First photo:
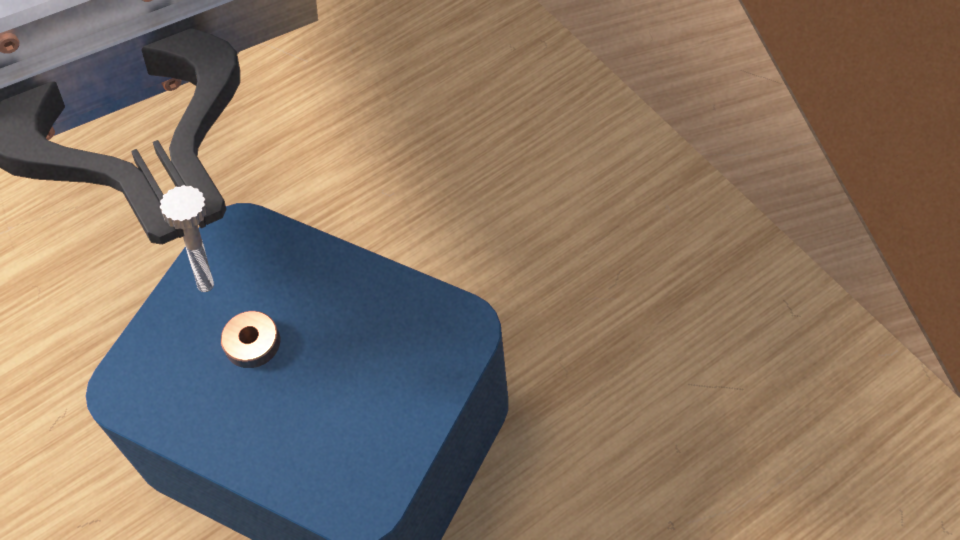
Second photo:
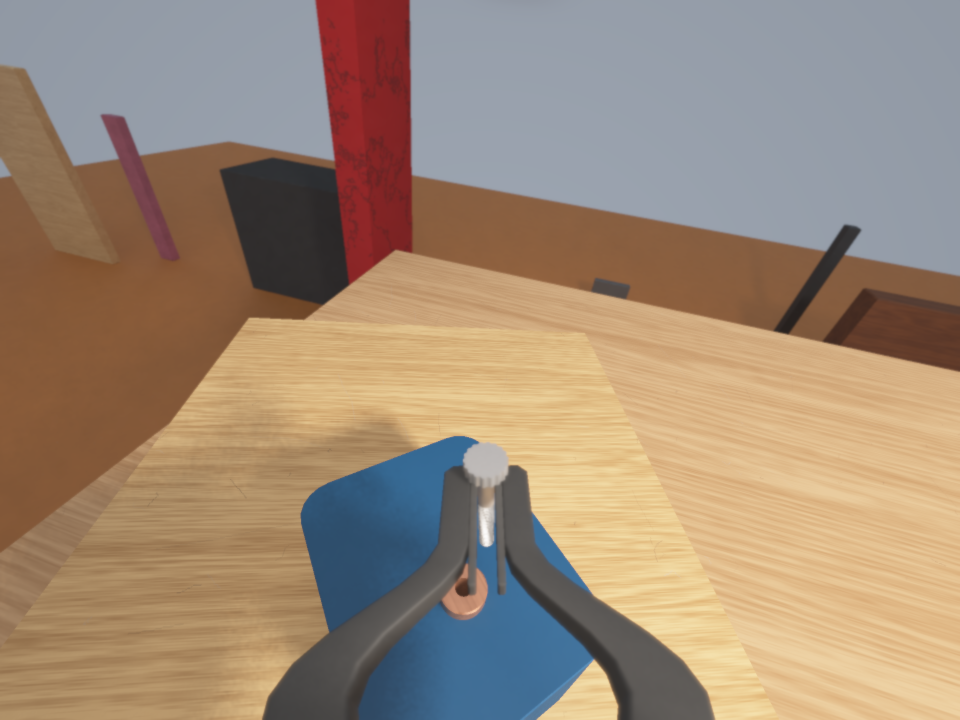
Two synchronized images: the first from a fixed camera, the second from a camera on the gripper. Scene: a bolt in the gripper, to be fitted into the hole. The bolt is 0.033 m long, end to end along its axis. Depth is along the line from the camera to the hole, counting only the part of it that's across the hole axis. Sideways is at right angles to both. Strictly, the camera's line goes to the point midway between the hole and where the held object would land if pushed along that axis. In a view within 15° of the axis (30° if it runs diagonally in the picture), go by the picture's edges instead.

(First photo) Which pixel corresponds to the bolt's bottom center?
[205, 285]
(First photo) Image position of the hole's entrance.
[248, 335]
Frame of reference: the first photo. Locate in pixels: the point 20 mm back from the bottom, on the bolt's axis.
[192, 237]
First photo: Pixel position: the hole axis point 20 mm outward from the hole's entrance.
[230, 297]
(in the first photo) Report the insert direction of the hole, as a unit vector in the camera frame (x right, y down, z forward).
[0.07, 0.52, 0.85]
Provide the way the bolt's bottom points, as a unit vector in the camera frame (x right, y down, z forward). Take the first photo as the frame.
[-0.03, 0.57, 0.82]
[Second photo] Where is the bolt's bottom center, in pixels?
[486, 539]
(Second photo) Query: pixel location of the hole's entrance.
[463, 587]
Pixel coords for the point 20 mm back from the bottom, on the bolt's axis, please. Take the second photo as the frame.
[486, 494]
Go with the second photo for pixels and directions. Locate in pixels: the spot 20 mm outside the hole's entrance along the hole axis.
[468, 555]
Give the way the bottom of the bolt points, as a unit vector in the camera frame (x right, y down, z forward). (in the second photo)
[0.01, 0.79, 0.61]
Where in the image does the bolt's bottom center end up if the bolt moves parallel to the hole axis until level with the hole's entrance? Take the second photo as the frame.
[476, 588]
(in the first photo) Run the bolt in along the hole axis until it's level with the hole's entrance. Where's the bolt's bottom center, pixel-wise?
[235, 342]
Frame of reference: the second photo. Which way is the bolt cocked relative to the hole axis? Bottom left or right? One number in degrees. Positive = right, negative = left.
6.4
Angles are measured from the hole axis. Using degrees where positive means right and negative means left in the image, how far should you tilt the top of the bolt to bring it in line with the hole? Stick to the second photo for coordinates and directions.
6.4°
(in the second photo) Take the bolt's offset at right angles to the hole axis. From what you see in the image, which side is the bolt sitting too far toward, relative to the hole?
The right
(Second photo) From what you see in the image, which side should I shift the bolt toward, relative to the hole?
The left
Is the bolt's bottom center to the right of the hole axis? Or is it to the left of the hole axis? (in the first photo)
Left
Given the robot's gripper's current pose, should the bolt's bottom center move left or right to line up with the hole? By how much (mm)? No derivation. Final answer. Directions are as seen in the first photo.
Right, 3.9 mm
